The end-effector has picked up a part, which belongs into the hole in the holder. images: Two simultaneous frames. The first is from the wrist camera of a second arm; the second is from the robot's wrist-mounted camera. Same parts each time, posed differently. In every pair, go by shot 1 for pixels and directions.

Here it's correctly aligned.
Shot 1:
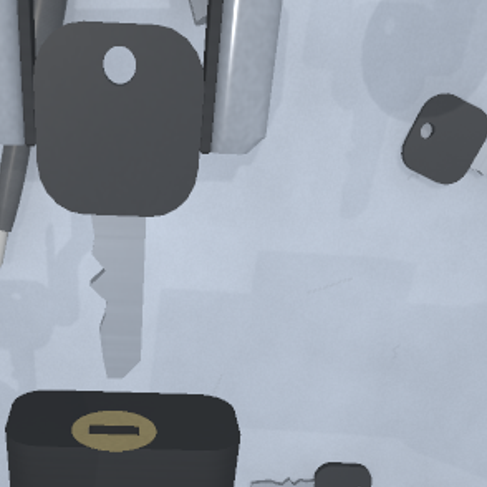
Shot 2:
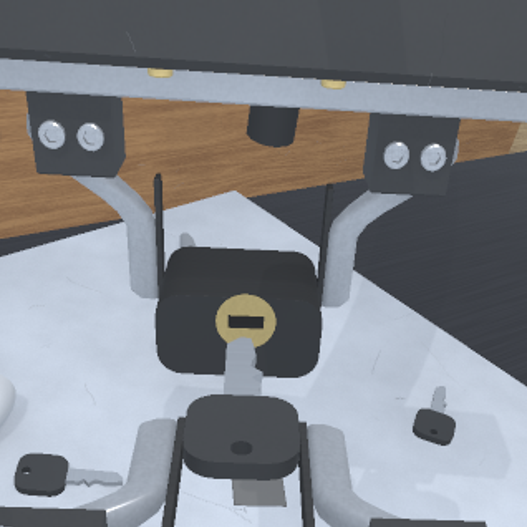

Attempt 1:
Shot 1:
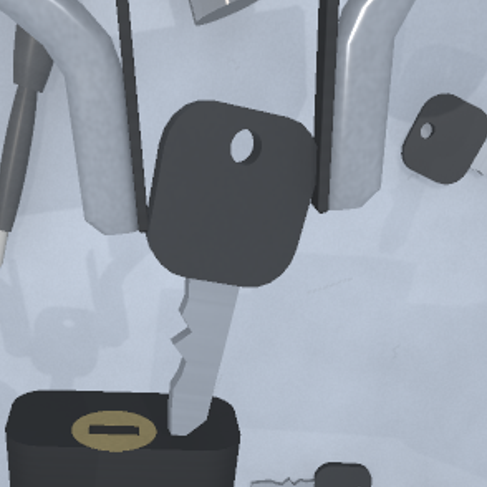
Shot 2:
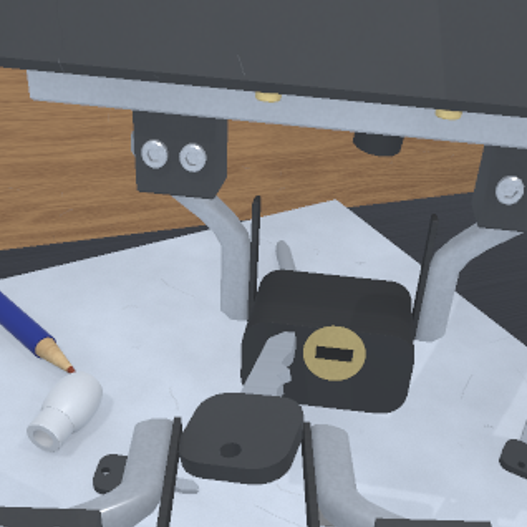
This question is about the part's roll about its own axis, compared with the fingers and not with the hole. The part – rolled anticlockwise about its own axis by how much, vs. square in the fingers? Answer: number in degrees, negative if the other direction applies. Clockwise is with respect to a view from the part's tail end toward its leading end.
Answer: 9
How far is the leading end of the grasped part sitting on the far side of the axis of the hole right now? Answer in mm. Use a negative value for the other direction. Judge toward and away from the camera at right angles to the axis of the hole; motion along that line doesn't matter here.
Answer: -3.8
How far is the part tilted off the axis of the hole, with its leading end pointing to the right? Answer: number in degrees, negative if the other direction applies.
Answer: -8

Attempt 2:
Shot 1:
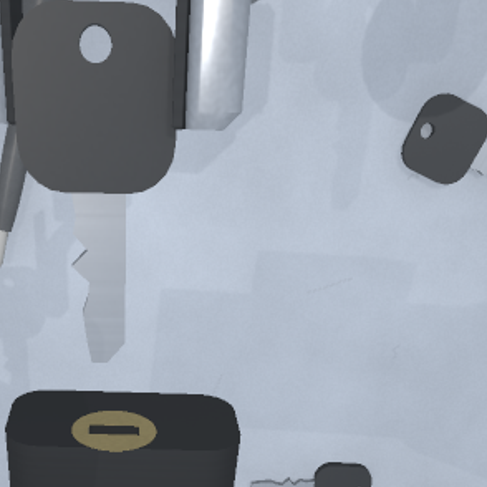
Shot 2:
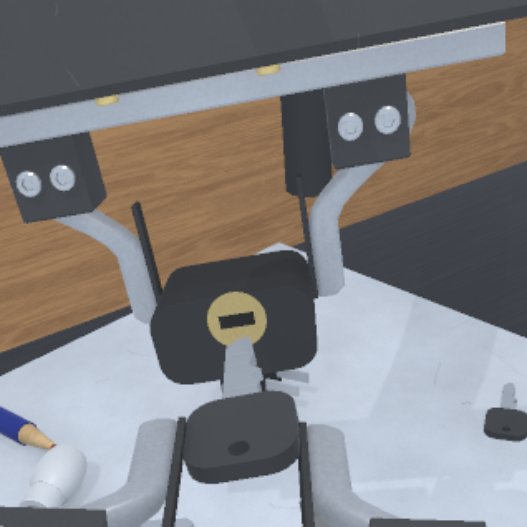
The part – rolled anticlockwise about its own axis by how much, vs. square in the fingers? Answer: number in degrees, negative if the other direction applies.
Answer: 15
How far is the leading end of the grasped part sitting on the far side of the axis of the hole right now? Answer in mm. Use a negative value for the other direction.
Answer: 0.9
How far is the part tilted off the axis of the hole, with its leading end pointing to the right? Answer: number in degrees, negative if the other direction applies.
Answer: 1

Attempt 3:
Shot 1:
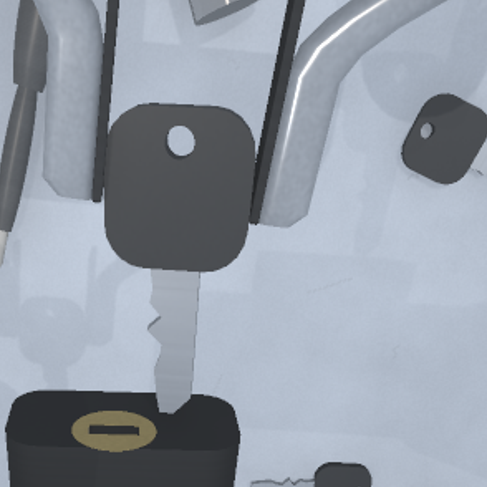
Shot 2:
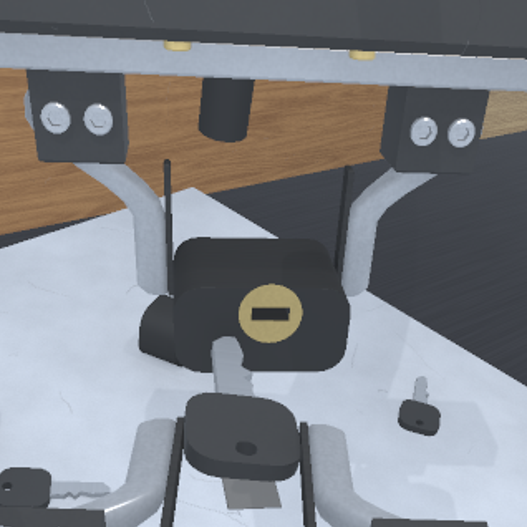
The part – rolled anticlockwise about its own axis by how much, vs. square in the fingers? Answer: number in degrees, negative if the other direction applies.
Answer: -9
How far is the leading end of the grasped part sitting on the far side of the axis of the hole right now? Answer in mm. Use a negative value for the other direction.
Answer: 6.4
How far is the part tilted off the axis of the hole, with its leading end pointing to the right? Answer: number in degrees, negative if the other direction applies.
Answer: 1
